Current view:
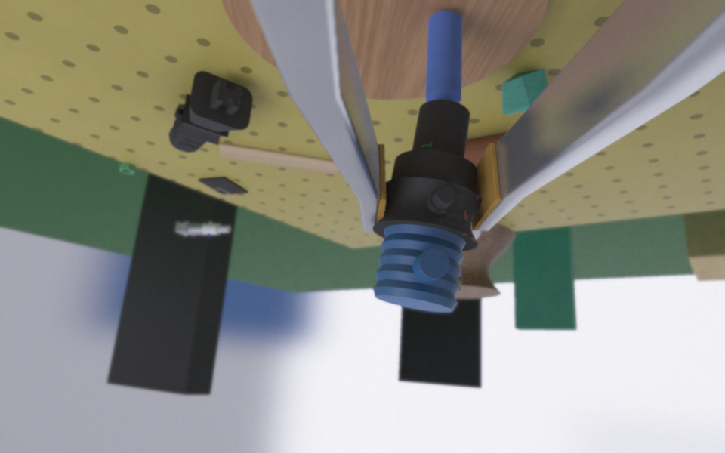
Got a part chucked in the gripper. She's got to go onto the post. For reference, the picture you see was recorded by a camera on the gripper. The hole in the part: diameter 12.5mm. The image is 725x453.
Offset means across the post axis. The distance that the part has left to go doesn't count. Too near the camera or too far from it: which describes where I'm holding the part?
Too near the camera.
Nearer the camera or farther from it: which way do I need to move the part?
Farther from it.
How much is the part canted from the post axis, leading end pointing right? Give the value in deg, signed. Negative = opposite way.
7
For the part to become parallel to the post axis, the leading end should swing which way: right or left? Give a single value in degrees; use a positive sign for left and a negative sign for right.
7
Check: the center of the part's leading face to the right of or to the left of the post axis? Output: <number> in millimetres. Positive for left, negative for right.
-0.5
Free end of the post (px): (443, 104)
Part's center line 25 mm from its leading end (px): (433, 182)
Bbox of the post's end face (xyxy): [431, 97, 455, 110]
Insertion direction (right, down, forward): [0.07, -0.96, 0.27]
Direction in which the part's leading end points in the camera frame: [0.19, -0.95, 0.26]
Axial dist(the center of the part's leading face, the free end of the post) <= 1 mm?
No
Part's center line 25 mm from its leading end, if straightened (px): (443, 183)
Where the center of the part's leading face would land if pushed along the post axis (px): (444, 97)
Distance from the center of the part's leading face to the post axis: 4.5 mm
